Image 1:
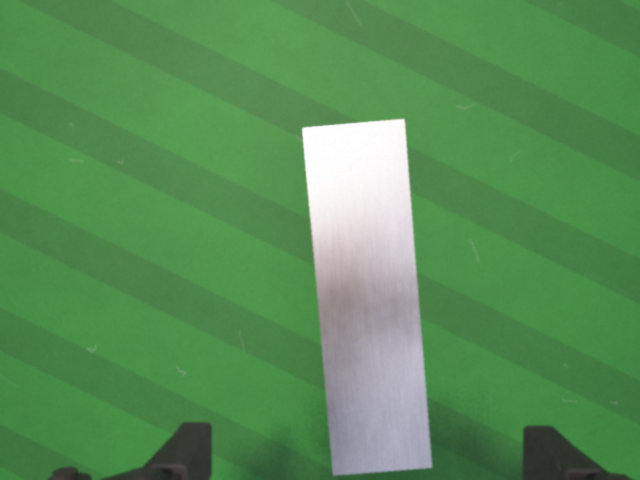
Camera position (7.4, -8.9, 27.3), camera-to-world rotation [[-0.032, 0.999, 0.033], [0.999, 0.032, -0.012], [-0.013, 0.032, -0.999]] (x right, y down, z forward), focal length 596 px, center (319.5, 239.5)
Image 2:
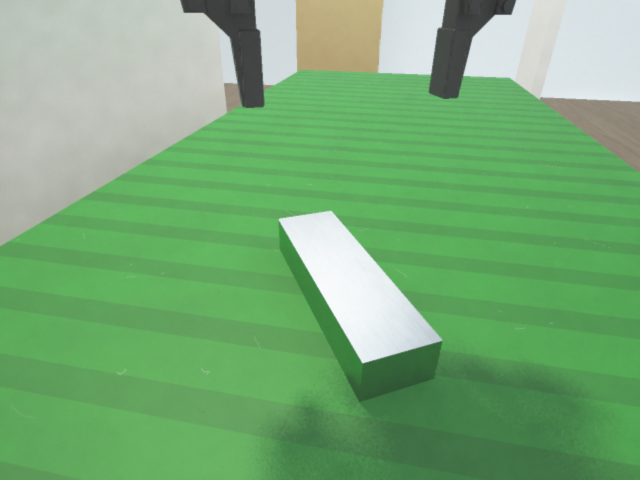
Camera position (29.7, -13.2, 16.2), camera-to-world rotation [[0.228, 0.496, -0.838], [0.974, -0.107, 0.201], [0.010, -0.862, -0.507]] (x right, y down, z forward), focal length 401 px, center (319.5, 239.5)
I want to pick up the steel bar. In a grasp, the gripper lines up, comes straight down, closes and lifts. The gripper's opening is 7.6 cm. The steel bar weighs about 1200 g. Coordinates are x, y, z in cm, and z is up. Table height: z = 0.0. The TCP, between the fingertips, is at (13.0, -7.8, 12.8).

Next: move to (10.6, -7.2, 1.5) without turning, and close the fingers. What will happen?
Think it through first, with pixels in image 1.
Open fingertips: (277, 294) and (452, 295)
Their height above the table: 1.5 cm
Way in: clear.
The fingers overlap it by 1.2 cm from their tips.
Width at the pads: 4.2 cm
Once gripped, the pads press on it about 5° from head-on.
Weight: about 1200 g
Center of mass: (366, 295), 0.1 cm horizontally from the middle of where it's gripped
The pads can hold that.
Answer: It's held firmly, and lifts cleanly.
